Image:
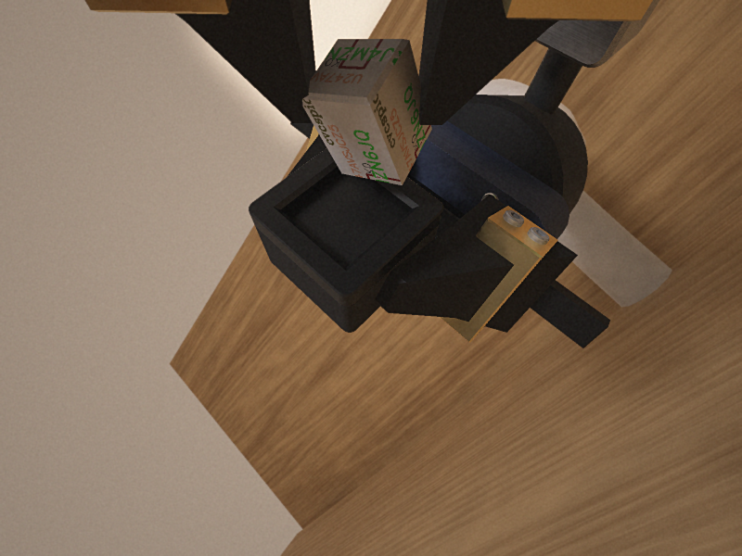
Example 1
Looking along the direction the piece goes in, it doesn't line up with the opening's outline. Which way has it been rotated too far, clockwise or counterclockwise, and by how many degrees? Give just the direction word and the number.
counterclockwise 16
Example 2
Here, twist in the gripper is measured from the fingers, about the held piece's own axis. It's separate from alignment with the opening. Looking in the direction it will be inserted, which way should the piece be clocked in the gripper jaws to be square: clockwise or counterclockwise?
Counterclockwise
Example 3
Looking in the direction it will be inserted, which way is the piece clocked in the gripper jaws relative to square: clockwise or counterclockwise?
Clockwise
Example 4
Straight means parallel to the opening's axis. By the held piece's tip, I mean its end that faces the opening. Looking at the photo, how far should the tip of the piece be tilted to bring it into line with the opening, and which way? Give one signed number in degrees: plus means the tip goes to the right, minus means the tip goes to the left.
-20°
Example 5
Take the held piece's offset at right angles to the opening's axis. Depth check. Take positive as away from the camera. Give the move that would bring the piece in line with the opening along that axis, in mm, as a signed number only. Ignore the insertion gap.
-9.7
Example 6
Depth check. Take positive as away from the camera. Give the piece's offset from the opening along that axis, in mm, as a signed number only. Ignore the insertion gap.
+9.7
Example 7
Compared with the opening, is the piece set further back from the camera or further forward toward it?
Further back
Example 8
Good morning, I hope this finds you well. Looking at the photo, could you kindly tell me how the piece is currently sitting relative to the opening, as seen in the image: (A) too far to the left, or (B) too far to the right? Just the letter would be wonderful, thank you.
B
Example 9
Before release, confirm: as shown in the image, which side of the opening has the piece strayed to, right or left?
Right
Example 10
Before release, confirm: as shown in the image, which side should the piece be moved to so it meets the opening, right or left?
Left
